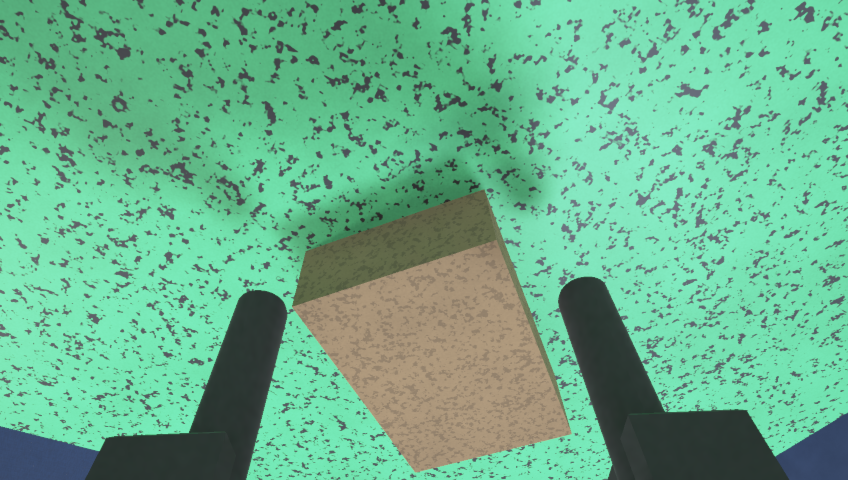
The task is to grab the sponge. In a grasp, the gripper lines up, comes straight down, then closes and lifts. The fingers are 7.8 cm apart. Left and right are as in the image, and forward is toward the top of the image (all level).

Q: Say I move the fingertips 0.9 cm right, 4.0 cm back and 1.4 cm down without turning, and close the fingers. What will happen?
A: It's held firmly, and lifts cleanly.
